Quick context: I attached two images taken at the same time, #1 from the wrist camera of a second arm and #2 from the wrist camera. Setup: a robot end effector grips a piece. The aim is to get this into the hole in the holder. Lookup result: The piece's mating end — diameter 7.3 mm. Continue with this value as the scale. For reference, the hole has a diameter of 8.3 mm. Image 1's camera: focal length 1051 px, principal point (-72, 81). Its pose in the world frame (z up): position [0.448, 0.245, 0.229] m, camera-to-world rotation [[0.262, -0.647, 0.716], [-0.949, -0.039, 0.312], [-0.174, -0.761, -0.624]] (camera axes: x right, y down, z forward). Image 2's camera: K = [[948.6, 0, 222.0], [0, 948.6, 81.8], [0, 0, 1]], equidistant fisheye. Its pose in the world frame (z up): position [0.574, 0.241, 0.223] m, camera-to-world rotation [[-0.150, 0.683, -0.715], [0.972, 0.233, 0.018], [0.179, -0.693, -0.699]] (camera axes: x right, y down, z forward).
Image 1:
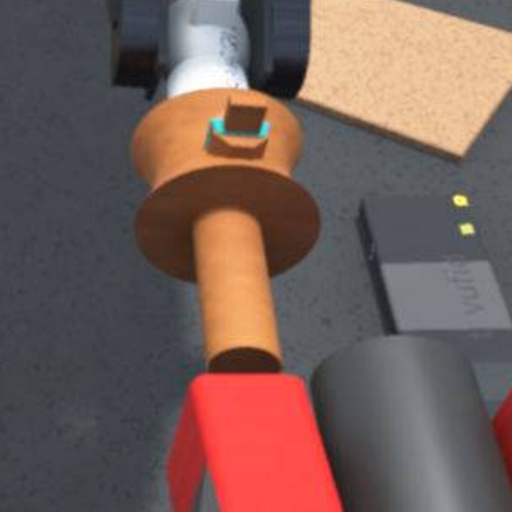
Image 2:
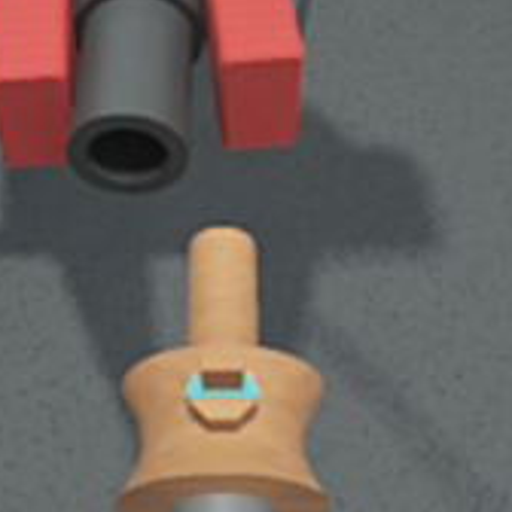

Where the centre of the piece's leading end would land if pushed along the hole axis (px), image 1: (251, 422)
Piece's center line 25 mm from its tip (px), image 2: (222, 455)
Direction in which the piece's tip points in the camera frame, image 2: [0.00, -0.71, 0.70]
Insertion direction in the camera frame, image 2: [0.00, -0.71, 0.70]
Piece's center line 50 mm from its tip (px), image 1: (202, 50)
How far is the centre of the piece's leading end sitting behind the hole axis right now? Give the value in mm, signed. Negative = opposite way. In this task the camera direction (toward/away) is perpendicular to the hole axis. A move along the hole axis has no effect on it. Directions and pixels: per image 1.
4
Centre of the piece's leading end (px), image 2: (222, 246)
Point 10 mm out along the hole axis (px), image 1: (367, 291)
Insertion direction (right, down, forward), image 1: [-0.11, 0.65, -0.75]
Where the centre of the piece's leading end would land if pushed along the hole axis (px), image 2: (222, 203)
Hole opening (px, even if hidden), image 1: (390, 382)
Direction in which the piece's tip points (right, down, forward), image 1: [-0.11, 0.65, -0.75]
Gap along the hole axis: 6 mm
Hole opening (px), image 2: (127, 156)
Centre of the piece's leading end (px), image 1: (244, 367)
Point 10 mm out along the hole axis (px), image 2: (121, 230)
